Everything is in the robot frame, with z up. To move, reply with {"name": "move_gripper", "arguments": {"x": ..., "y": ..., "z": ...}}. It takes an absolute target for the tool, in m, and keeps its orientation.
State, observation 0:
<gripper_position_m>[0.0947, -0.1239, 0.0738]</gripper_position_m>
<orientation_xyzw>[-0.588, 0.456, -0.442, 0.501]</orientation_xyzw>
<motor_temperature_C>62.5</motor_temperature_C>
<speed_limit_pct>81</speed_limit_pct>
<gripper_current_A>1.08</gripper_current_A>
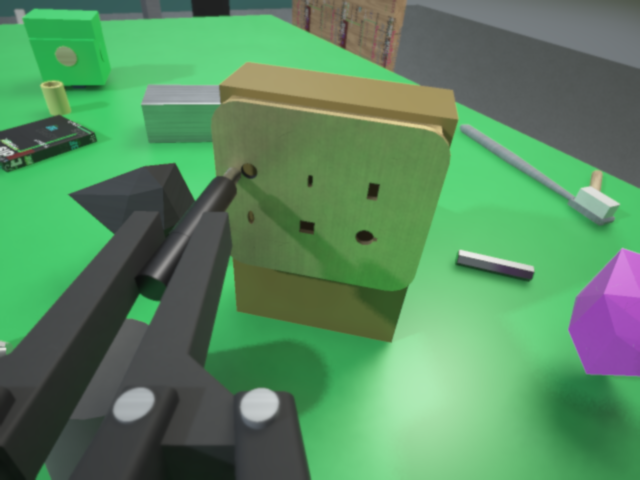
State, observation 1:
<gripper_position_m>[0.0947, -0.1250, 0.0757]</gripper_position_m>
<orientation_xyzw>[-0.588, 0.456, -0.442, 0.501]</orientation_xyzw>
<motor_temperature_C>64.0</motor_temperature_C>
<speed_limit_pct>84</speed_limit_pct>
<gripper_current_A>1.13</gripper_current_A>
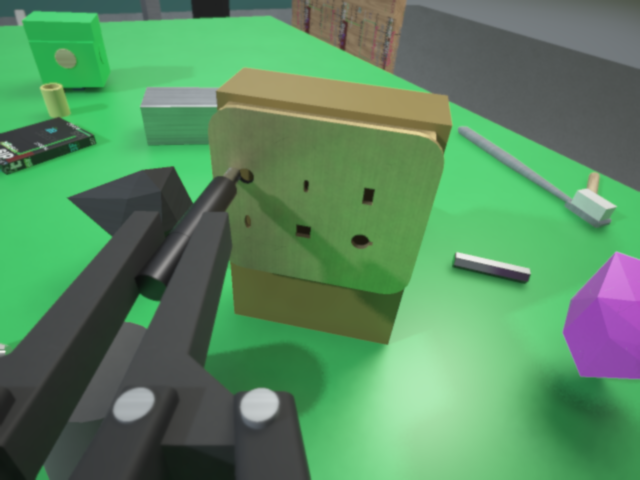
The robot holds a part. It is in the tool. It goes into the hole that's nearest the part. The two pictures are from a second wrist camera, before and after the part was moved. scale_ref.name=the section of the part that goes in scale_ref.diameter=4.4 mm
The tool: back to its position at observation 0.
{"name": "move_gripper", "arguments": {"x": 0.0947, "y": -0.1239, "z": 0.0738}}
